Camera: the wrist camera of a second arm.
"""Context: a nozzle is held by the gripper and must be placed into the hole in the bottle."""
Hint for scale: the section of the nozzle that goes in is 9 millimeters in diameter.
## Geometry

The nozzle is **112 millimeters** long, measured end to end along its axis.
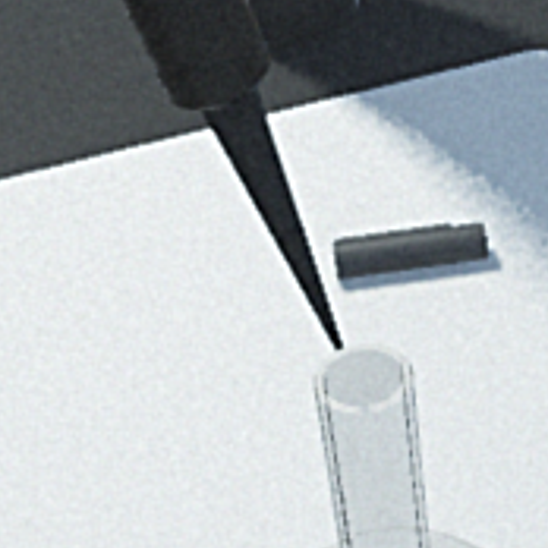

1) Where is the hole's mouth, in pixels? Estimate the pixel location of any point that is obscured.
(363, 377)
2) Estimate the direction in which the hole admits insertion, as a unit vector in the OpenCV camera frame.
[0.08, 0.76, 0.65]
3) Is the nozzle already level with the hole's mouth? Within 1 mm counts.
No
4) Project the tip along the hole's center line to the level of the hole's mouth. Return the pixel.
(343, 379)
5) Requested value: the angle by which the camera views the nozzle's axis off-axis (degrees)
49.4 deg
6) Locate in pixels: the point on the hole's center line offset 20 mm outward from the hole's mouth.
(351, 283)
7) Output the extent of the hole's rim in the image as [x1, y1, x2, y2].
[322, 349, 403, 406]
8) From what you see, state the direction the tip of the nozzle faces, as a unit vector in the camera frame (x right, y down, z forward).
[0.29, 0.72, 0.64]
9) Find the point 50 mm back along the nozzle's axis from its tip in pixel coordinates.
(227, 95)
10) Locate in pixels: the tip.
(339, 347)
